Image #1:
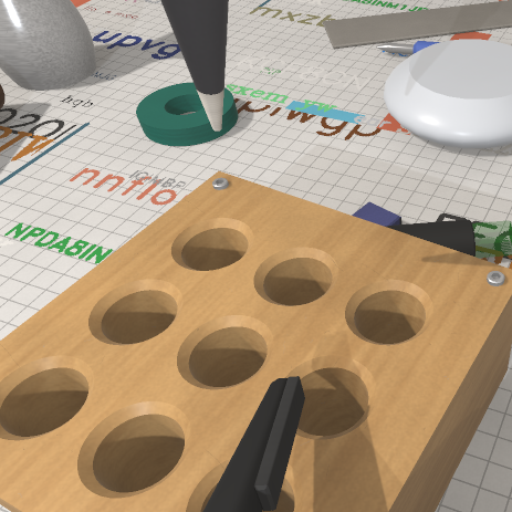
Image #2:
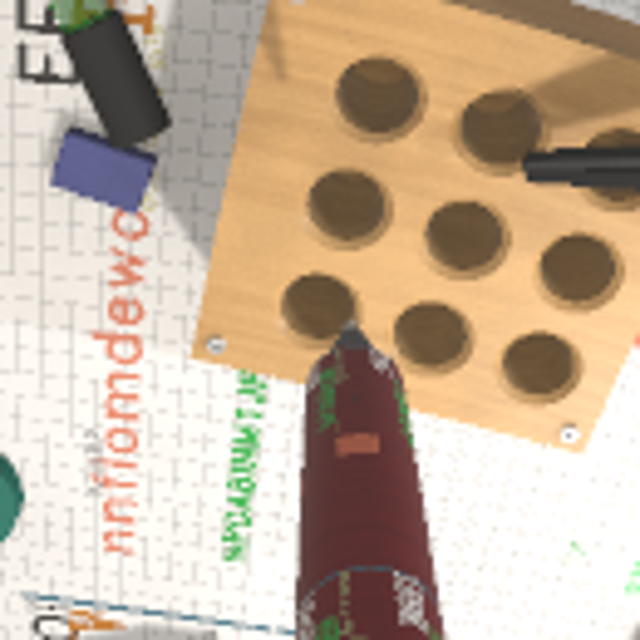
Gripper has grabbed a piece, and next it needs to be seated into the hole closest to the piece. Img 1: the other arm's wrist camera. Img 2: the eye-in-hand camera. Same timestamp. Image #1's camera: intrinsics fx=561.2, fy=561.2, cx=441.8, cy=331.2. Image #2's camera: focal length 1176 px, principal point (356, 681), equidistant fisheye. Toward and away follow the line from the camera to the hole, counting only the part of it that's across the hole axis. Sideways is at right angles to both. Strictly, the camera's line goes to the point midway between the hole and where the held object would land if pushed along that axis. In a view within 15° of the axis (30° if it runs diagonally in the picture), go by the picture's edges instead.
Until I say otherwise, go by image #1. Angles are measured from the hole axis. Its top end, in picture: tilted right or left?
right
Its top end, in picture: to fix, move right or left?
left
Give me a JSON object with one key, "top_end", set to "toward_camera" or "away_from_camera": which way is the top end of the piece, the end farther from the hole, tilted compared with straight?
{"top_end": "toward_camera"}
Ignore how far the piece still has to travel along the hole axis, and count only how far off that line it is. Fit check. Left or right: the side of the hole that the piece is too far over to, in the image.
Left
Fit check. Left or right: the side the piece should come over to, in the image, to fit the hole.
Right
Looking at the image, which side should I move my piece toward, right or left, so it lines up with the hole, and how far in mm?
Right, 7.4 mm
